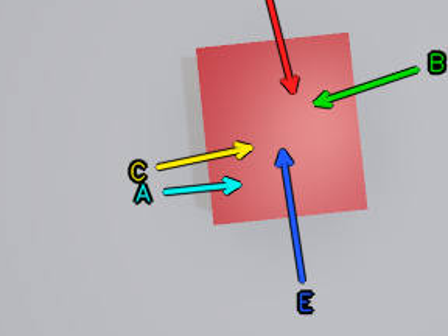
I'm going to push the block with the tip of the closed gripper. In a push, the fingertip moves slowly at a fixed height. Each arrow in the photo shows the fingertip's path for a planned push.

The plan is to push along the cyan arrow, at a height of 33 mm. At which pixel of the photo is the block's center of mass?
[281, 136]

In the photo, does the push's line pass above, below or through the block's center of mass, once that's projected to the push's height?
Below it

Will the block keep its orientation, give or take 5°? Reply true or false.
false
